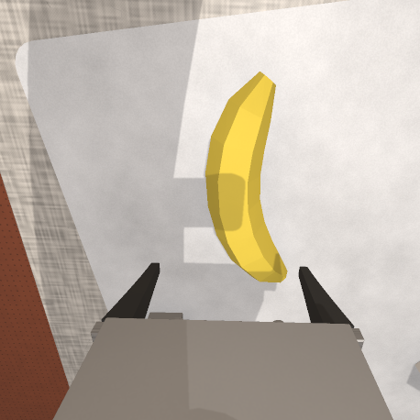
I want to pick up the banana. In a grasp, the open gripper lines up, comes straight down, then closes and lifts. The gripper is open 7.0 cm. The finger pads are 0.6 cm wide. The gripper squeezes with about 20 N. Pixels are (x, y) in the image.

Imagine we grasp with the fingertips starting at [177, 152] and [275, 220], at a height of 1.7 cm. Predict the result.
It slips out of the fingers as they lift.
